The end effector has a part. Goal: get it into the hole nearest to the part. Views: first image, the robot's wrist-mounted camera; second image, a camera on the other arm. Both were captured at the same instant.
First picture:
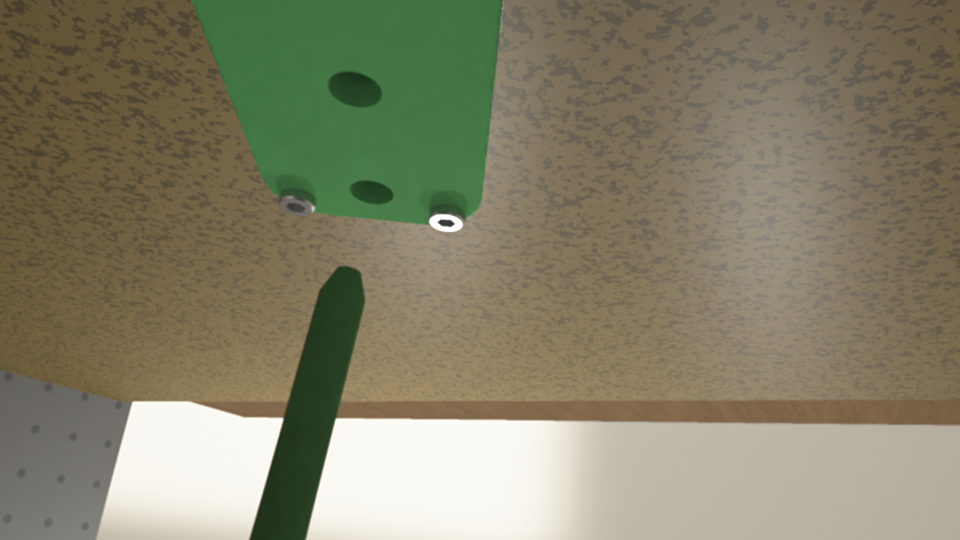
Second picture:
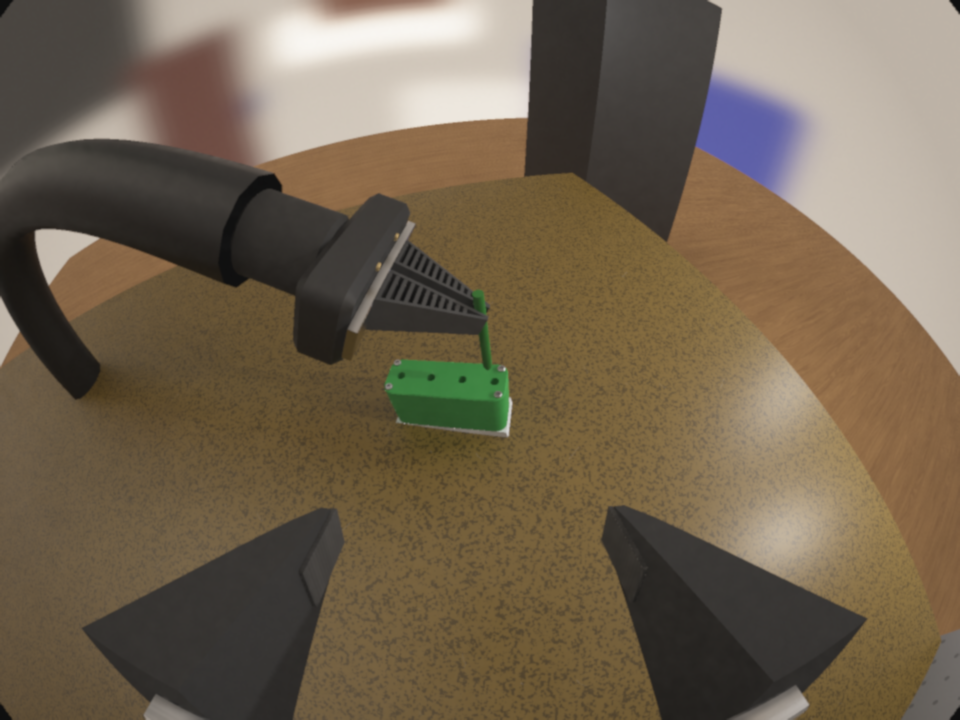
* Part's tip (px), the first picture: (348, 271)
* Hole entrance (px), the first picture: (371, 192)
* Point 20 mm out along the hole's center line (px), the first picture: (350, 305)
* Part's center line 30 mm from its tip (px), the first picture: (294, 476)
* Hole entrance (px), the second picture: (494, 381)
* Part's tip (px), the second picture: (488, 368)
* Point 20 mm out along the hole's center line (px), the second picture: (492, 364)
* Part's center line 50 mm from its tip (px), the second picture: (481, 321)
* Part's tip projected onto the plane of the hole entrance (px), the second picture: (489, 381)
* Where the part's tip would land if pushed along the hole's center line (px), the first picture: (366, 179)
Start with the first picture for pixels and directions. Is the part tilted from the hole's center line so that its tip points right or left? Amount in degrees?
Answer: Right, 4°
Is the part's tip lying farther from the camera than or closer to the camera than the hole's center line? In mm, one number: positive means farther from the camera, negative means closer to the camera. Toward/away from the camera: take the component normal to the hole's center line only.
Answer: -3.6
